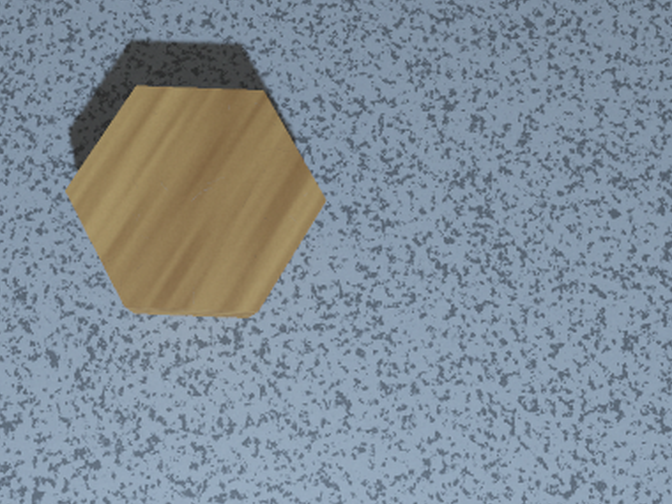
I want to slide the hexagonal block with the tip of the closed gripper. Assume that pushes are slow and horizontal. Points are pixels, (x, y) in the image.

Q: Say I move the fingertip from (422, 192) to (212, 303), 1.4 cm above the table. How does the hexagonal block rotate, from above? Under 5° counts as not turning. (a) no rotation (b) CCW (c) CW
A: c
